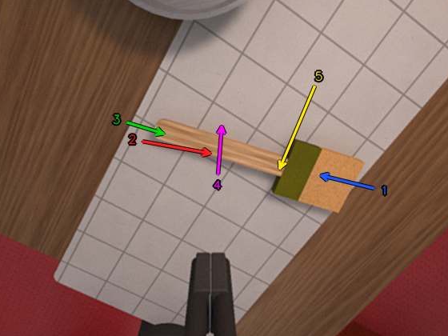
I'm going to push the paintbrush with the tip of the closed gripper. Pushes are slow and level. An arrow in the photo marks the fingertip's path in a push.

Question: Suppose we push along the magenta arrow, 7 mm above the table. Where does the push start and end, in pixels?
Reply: From (218, 173) to (221, 126)

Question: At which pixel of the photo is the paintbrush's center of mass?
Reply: (280, 165)

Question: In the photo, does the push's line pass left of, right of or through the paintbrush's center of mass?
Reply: Left of it

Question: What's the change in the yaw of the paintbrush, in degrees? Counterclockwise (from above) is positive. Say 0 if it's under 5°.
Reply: -21
